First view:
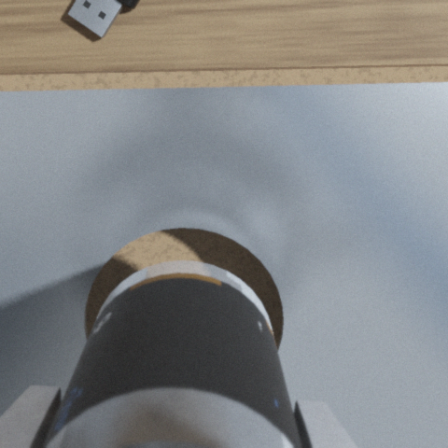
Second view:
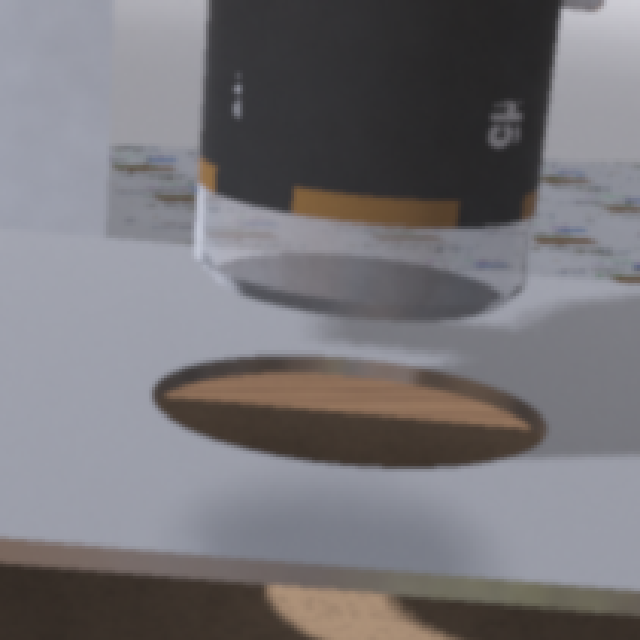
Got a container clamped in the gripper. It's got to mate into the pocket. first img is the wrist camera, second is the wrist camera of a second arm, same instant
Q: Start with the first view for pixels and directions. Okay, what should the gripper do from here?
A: It's lined up and straight, so push it straight in.
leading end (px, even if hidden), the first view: (183, 342)
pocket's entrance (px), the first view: (184, 324)
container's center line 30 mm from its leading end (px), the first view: (177, 430)
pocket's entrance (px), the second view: (350, 407)
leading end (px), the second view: (359, 285)
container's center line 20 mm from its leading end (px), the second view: (378, 78)
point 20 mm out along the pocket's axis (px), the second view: (367, 213)
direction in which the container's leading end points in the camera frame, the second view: [-0.09, 0.90, 0.42]
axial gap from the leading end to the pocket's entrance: 13.2 mm
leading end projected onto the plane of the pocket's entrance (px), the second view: (347, 411)
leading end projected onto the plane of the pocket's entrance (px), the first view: (185, 315)
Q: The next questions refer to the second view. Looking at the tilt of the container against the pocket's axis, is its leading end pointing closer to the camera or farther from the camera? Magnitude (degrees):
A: 0 degrees
